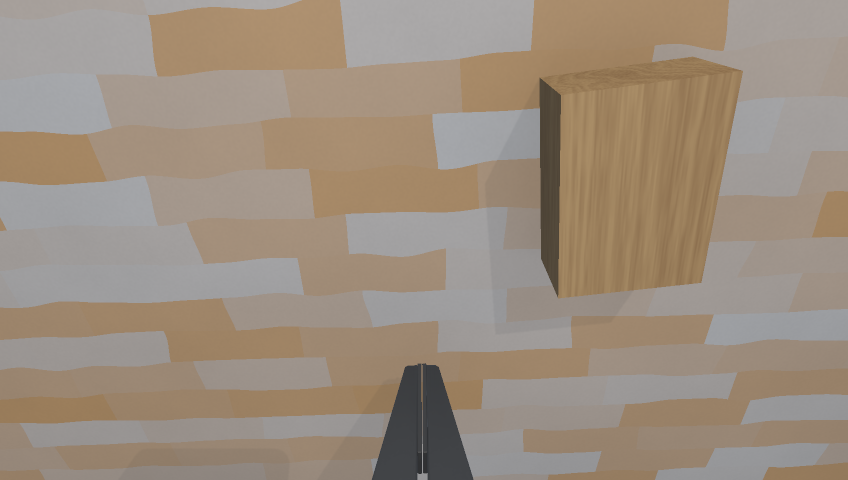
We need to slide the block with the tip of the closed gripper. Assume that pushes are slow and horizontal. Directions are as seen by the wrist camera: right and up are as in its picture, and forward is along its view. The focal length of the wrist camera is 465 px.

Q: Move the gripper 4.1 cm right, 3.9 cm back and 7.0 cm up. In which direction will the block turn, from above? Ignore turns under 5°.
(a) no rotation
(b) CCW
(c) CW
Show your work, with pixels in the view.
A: The push goes from [421, 374] to [623, 80].
In the view, it goes mostly up.
The center of mass is at [622, 182]. Projected to the push's height, it's at [625, 185].
The push's line passes left of the center of mass.
Pushing up, left of the center of mass, turns it clockwise.
Answer: c

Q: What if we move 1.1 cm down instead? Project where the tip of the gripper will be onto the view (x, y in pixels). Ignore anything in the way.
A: [421, 413]

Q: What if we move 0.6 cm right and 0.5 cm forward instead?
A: [441, 369]

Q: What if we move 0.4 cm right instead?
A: [436, 374]
